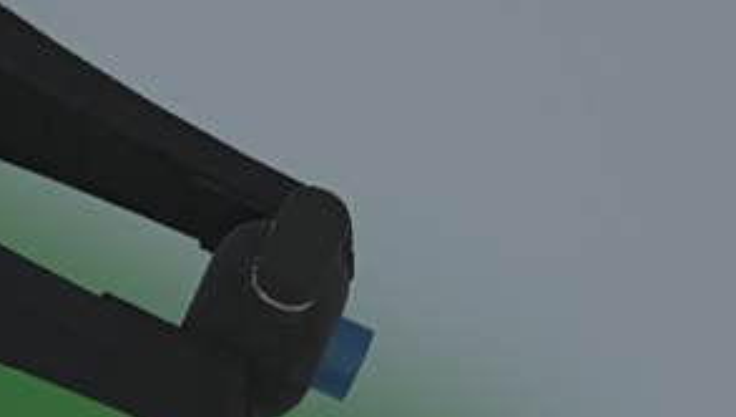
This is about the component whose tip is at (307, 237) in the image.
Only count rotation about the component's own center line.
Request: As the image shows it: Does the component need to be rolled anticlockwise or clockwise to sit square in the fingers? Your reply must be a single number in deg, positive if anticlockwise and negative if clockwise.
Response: -10.8
